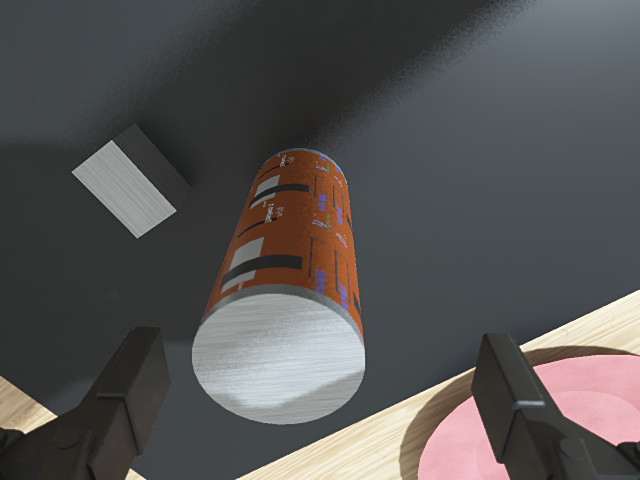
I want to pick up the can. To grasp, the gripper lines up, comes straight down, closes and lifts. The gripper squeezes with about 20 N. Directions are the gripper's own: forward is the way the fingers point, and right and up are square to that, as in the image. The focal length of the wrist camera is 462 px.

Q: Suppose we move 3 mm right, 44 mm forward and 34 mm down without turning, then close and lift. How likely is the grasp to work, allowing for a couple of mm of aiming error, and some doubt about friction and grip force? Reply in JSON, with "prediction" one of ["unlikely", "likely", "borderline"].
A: {"prediction": "unlikely"}

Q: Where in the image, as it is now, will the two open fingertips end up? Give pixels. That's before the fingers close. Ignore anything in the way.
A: (220, 343) and (437, 347)

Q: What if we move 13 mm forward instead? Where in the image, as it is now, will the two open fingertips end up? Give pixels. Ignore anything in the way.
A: (179, 325) and (463, 331)

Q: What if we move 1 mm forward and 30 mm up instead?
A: (149, 261) and (496, 268)
